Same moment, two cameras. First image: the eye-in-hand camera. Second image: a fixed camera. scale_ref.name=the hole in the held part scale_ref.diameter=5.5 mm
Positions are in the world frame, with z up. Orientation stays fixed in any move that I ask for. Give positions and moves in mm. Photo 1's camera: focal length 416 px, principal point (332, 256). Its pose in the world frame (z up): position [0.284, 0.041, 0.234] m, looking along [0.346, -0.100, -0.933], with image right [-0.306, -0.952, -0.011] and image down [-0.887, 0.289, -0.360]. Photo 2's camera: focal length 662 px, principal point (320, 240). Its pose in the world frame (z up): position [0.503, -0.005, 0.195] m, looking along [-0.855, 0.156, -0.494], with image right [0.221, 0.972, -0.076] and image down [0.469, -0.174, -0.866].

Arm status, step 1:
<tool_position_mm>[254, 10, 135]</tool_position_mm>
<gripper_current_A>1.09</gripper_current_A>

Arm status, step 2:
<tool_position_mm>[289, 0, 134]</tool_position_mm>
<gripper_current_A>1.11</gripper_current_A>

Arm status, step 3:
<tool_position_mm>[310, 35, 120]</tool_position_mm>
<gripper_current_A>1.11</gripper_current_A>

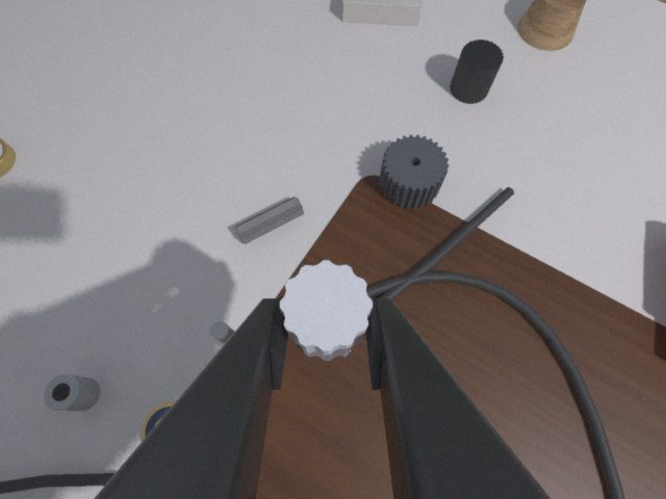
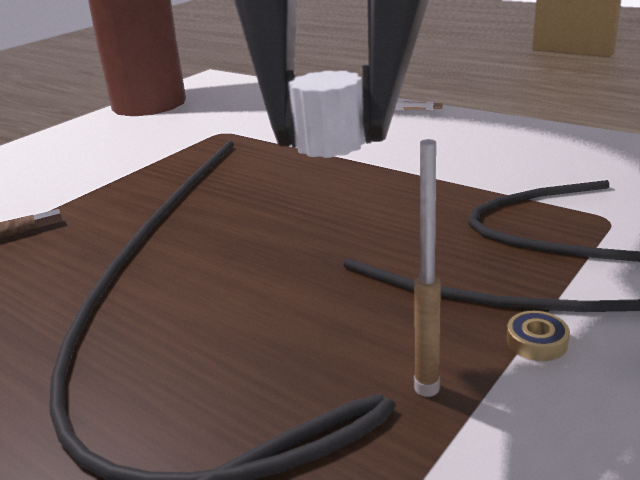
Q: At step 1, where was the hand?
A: [254, 10, 135]
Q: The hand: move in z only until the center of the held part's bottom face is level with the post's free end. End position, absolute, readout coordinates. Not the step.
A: [310, 35, 119]
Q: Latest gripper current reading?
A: 1.11 A
